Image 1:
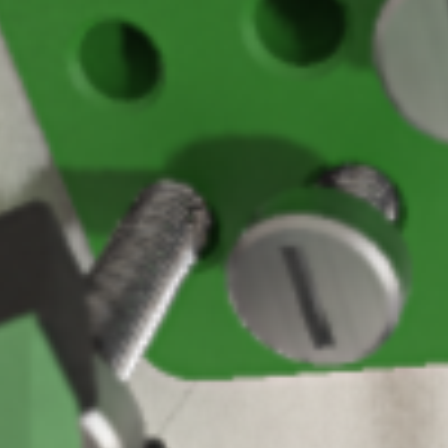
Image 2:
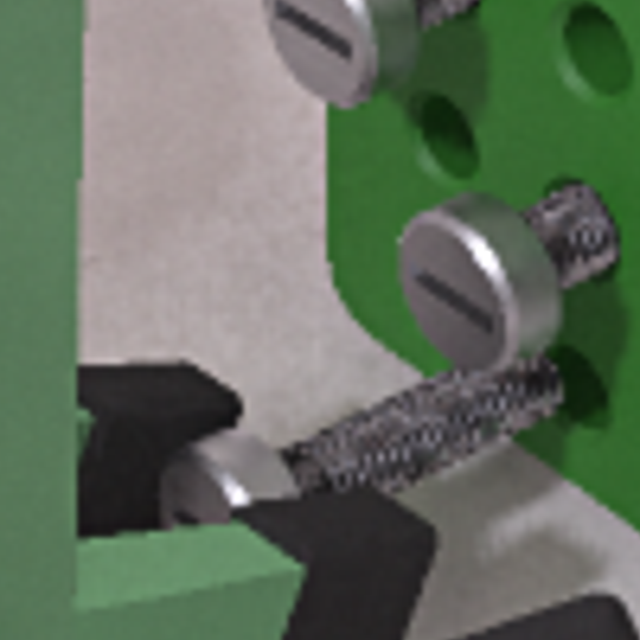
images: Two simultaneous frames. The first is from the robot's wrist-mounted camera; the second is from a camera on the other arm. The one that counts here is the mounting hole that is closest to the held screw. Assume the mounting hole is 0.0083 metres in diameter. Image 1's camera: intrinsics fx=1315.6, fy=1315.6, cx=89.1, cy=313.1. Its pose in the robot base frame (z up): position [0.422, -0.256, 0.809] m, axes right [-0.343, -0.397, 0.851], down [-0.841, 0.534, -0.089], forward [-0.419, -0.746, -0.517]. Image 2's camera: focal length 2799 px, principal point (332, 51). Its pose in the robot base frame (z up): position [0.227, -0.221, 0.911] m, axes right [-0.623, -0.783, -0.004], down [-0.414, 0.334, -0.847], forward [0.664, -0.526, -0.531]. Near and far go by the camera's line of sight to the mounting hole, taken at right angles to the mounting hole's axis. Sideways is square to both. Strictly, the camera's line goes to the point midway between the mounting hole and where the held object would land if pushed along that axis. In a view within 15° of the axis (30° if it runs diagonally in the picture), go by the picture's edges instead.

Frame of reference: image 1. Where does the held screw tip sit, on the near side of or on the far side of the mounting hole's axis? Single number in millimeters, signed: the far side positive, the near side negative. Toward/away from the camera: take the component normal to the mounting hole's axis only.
-3.0
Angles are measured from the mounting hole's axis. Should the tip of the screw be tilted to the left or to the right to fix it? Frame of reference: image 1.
The tip should be tilted to the right.
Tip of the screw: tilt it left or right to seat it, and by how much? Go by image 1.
Right by 2°
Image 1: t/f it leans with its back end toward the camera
true
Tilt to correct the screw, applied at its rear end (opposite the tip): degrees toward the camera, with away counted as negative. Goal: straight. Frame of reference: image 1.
-2°
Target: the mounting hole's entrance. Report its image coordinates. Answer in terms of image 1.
(177, 231)
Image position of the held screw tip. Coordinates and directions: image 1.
(172, 214)
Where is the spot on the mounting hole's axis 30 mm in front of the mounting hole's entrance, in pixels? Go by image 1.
(56, 414)
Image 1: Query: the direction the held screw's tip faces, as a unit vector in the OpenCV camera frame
[0.34, -0.55, 0.76]
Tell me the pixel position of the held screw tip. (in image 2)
(534, 374)
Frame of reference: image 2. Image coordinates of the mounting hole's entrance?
(572, 392)
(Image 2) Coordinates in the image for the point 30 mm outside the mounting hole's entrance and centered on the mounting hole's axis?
(319, 536)
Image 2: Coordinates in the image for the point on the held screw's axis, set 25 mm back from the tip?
(324, 479)
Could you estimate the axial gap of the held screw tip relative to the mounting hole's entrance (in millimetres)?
2.0 mm
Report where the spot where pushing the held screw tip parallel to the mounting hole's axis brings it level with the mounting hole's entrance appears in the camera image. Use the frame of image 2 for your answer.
(550, 365)
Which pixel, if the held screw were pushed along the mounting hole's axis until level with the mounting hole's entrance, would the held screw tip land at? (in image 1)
(179, 204)
